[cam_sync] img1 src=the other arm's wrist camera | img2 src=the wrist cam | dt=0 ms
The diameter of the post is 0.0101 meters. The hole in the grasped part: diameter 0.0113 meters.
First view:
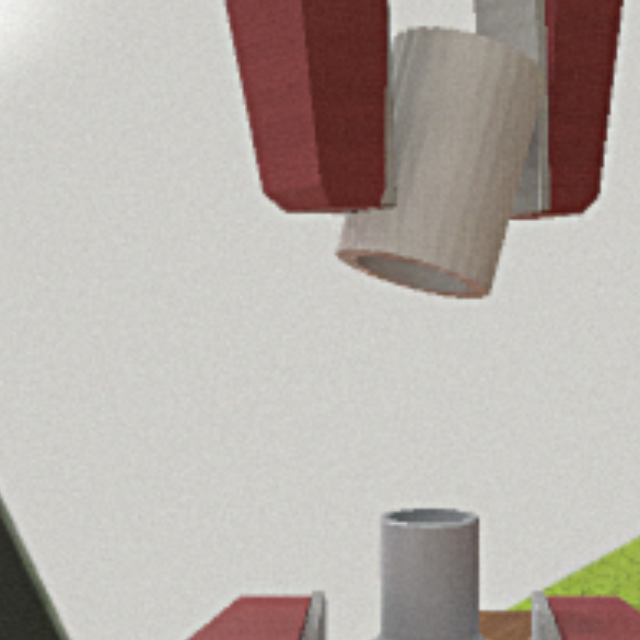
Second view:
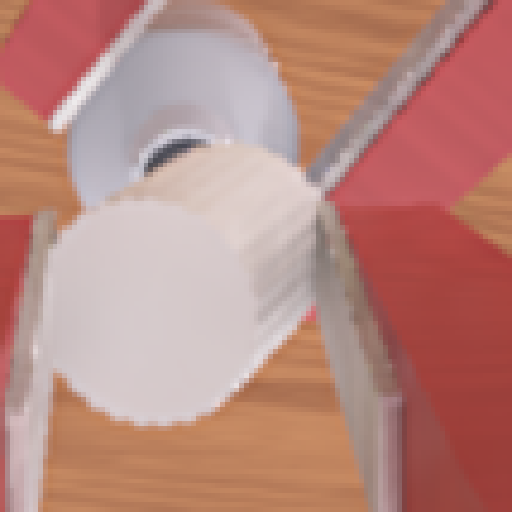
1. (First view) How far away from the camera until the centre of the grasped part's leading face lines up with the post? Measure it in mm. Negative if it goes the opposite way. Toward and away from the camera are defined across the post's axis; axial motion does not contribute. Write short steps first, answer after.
The first view: leading end at (412, 274), post at (429, 516)
The second view: leading end at (234, 241), post at (187, 183)
Let g be the gap along the axis, d the offset away from the first view's camera, and s the offset to the right in the first view
s ≈ -1.8 mm
In the first view it looks 23.2 mm out along the axis: 0.98 g + 0.18 d = 23.2
In the second view it looks 3.0 mm across the axis (right is positive): -0.73 d - 0.68 s = 3.0
Solving: g = 24.1 mm, d = -2.4 mm
So: 2.4
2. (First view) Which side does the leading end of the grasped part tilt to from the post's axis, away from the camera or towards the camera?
Towards
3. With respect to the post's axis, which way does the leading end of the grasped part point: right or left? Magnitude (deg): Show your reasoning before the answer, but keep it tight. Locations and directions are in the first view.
Leading end at (412, 274)
20 mm back along its center line: (464, 76)
If it were straight, that would be at (412, 59)
The difference has a component of 52.8 px right
At about 10.48 px/mm, that's 52.8 / 10.48 = 5.0 mm
Its rear end leans asin(5.0 / 20) = 14° that way, so its leading end points left
So: 14° left
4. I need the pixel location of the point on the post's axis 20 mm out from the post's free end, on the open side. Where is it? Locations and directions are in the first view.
(430, 316)
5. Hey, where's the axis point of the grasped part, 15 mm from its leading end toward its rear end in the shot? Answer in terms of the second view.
(175, 288)
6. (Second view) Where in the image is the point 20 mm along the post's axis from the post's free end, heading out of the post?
(194, 238)
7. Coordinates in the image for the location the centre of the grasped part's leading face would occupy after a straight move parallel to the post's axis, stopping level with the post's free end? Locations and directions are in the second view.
(221, 175)
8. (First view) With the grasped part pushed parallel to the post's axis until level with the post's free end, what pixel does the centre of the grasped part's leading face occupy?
(412, 520)
